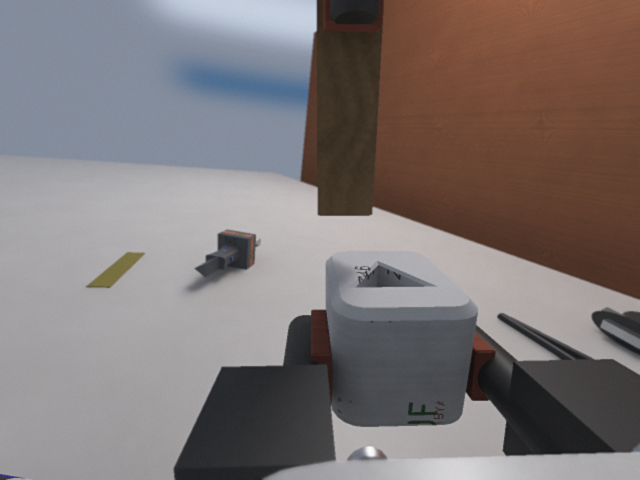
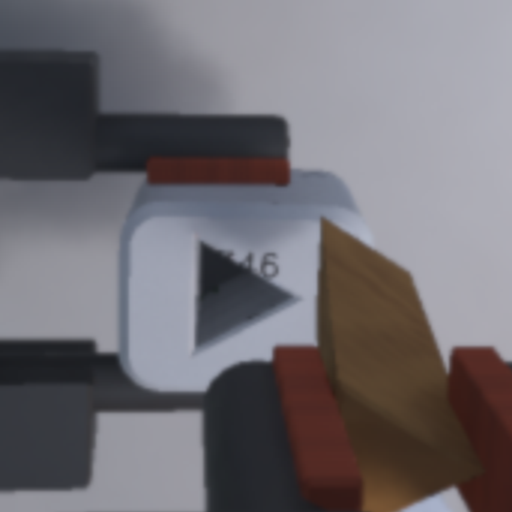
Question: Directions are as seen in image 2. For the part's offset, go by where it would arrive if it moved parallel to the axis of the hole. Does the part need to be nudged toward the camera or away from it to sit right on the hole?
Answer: Away from it

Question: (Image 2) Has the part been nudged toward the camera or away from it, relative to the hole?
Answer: Toward it

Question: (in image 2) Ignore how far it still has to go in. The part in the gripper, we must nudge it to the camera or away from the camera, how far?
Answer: Away from the camera, 7 mm.

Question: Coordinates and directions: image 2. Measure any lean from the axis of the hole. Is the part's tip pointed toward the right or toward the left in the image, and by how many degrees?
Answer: Toward the right, 3°

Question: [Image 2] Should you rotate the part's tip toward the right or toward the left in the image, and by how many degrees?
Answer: Toward the left, 3°

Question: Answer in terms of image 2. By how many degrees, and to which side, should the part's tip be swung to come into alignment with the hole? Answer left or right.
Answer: 3 degrees, left

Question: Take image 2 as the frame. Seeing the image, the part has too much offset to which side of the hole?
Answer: The right
